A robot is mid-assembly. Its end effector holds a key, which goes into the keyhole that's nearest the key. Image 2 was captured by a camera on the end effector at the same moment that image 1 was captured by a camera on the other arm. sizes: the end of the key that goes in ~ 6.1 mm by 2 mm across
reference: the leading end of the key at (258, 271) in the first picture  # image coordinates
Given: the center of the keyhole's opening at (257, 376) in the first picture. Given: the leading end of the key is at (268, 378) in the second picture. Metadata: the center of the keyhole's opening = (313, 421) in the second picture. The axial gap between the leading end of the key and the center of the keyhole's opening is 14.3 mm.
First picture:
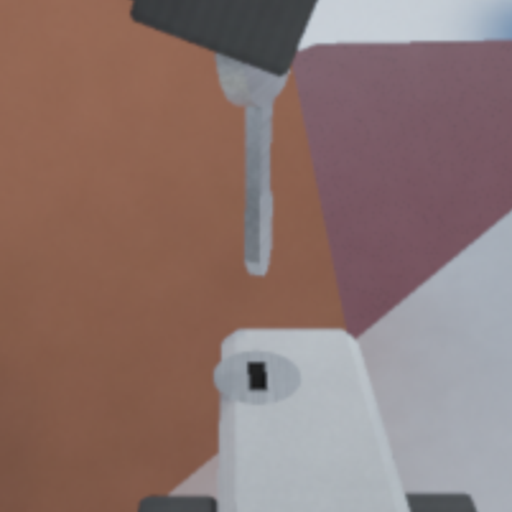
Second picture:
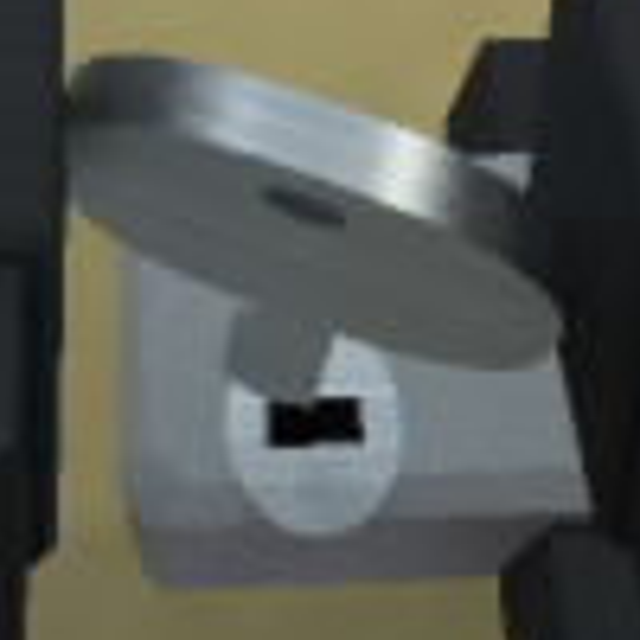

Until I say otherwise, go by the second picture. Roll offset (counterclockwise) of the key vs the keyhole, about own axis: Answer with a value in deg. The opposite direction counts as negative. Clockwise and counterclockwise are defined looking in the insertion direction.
-19
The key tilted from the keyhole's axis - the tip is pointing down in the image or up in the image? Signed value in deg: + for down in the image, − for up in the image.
0
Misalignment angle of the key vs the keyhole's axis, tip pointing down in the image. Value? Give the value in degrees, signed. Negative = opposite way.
0
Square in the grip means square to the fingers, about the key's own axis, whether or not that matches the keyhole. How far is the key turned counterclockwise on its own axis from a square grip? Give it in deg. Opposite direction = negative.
-19
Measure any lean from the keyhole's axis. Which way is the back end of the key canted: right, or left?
It's canted right.
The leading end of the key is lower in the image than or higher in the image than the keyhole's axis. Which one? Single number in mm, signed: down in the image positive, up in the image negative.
0.2
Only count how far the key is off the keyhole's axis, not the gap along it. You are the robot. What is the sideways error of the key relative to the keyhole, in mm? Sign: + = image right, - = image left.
-3.2 mm
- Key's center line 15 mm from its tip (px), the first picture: (260, 168)
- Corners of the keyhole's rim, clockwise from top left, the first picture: (247, 361), (266, 361), (268, 391), (248, 391)
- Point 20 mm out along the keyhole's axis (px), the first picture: (260, 243)
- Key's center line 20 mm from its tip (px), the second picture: (284, 301)
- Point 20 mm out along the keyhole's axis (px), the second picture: (320, 353)
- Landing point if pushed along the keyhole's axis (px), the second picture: (267, 425)
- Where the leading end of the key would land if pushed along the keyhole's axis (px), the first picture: (256, 362)
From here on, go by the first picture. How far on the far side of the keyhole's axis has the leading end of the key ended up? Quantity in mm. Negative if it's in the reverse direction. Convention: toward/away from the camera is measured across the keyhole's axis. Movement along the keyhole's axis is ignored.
3.2
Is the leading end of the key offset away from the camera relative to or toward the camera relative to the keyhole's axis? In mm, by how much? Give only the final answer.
Away, 3.2 mm
